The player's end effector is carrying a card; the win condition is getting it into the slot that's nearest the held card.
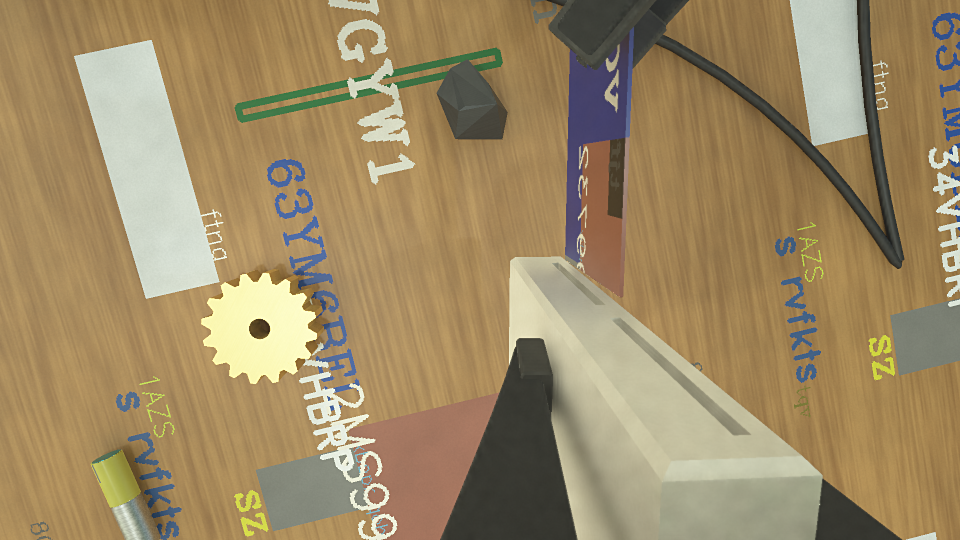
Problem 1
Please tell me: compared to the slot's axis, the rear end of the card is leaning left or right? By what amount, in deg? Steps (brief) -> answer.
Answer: Tip at (589, 275)
50 mm back along its center line: (595, 77)
If it were straight, that would be at (596, 77)
The difference has a component of 1.1 px left
At about 4.11 px/mm, that's 1.1 / 4.11 = 0.3 mm
Its rear end leans asin(0.3 / 50) = 0° that way
So: 0 deg

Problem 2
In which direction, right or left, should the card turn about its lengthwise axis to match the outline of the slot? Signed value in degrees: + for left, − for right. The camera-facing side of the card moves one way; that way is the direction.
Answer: 0

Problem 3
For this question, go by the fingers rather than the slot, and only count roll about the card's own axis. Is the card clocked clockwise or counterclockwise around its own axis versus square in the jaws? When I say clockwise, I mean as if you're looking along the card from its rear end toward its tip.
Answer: counterclockwise

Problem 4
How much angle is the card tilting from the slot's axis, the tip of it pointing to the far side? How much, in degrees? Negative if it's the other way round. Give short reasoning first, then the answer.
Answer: If it were straight, the card would be seen about 79° from end-on
It's seen about 80° from end-on
Its rear end leans 80 - 79 = 1° to the far side, so its tip points to the near side
So: -1

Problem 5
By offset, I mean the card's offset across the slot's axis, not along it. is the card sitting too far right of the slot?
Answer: yes

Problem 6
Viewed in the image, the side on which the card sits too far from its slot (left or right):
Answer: Right

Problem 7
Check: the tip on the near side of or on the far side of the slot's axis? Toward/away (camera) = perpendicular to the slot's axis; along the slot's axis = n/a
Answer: near side

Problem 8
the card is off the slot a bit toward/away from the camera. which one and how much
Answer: toward, 10.3 mm

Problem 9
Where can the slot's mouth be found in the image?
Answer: (574, 280)

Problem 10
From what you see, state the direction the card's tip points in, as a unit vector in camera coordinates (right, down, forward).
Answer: [0.00, 0.99, 0.17]

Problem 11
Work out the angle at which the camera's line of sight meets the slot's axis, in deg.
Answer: 78 deg

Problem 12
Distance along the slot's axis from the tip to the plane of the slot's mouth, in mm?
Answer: 3.6 mm

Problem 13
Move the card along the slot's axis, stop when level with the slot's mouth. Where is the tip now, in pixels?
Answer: (588, 289)

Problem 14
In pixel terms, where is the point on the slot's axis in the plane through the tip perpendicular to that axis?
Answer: (574, 268)
